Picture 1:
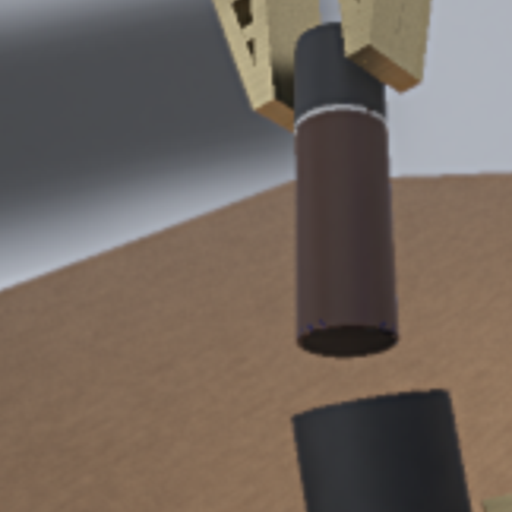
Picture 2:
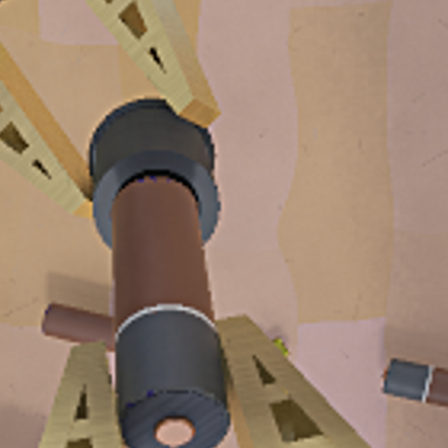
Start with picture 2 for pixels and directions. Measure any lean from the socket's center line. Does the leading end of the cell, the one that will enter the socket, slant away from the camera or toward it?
toward
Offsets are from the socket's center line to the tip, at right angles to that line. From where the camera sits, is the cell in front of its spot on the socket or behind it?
in front
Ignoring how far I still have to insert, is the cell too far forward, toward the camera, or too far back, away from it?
It's too far forward.
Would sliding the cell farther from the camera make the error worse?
No
